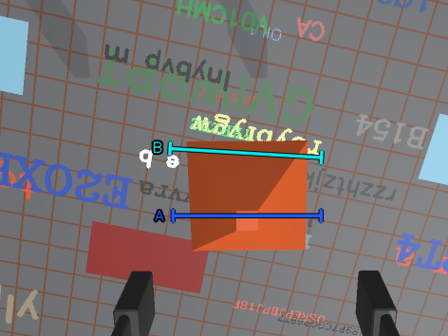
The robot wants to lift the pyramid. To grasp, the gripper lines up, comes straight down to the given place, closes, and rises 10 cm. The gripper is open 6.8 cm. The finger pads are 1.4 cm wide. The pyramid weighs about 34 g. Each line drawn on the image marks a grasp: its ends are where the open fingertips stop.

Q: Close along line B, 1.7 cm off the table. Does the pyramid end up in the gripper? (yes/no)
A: no
